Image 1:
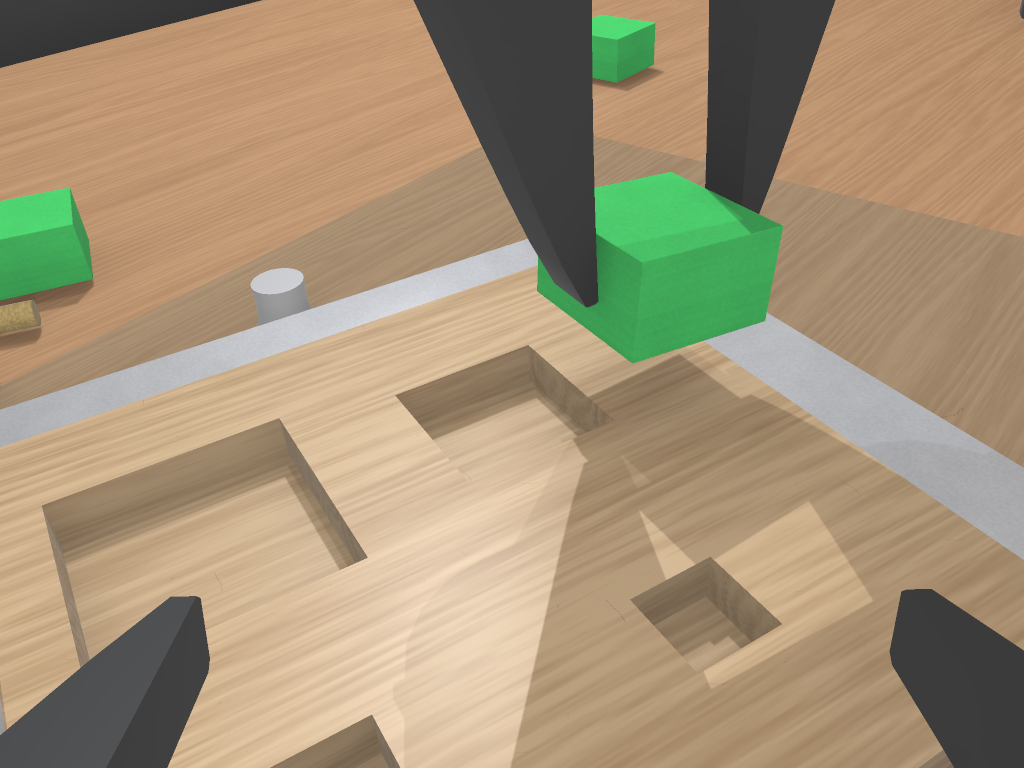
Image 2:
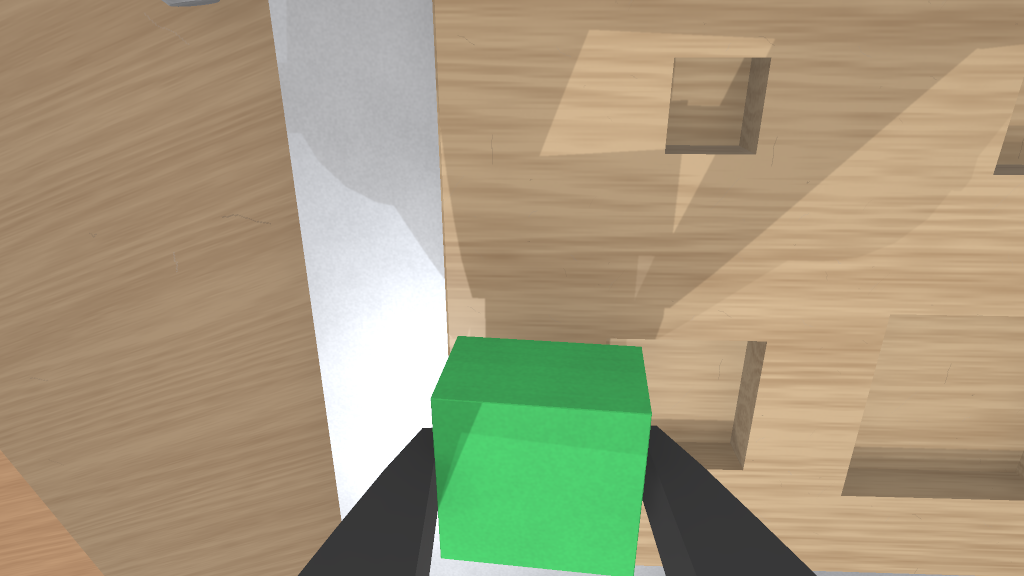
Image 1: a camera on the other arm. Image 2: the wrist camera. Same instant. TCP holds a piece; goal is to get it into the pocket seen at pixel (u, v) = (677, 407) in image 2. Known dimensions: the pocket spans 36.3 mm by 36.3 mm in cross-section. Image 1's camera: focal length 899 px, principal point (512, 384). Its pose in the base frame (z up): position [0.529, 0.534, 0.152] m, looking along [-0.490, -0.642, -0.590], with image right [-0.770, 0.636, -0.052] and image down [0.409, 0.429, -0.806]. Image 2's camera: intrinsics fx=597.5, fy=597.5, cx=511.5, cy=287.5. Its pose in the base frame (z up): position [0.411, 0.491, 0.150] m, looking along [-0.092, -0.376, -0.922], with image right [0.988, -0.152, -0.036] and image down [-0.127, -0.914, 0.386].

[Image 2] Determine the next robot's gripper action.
Tilt the piece's tail end 5° to the right, pivoting on its leading end. Move the piece 28.4 mm to the right and 18.2 mm further from the camera. Then push it straight in.
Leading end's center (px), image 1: (648, 306)
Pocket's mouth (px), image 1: (501, 407)
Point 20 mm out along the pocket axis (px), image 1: (496, 332)
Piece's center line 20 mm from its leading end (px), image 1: (657, 220)
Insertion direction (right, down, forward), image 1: [0.05, 0.81, 0.59]
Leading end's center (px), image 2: (546, 417)
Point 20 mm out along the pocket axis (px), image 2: (698, 462)
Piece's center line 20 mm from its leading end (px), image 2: (537, 485)
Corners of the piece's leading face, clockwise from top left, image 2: (458, 335), (641, 346), (627, 492), (463, 478)
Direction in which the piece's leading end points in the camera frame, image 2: [0.12, -0.40, 0.91]
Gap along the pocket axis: 20.5 mm
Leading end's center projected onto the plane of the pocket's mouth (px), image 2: (544, 365)
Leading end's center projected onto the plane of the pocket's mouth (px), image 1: (644, 382)
